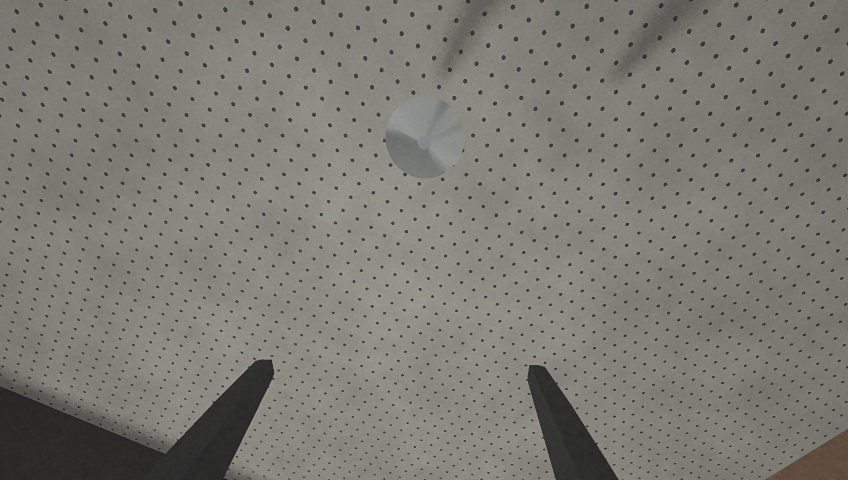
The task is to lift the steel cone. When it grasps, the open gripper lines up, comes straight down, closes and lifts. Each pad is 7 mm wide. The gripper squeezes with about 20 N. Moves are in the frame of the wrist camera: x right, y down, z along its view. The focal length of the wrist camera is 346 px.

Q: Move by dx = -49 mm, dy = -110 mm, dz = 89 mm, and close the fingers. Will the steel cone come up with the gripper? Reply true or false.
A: false

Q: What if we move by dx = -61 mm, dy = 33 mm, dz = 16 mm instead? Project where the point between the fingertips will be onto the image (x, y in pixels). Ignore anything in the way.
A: (245, 439)

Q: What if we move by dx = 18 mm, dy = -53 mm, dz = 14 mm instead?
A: (449, 215)

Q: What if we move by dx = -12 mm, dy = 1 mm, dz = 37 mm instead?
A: (378, 340)

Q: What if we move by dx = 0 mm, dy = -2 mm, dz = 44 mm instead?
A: (406, 330)

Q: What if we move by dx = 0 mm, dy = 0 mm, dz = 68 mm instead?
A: (408, 321)

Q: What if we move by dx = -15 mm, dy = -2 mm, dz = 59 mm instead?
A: (379, 320)

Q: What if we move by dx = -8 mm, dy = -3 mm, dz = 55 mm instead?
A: (390, 322)
